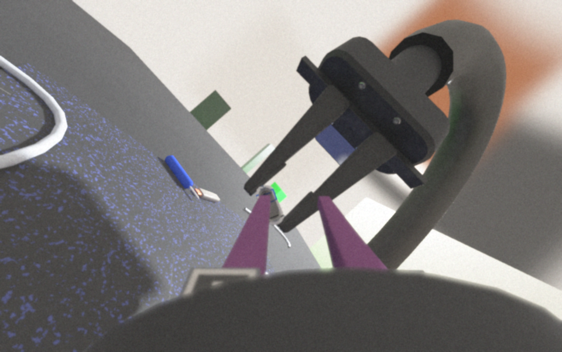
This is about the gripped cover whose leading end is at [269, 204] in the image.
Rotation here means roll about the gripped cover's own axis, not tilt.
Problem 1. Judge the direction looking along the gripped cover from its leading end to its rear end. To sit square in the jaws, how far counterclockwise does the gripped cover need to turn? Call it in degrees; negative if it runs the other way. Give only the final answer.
21
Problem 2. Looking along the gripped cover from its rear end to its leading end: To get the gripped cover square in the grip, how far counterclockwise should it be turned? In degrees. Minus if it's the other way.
-21
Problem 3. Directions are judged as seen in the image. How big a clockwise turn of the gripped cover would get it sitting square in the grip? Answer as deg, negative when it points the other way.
-21
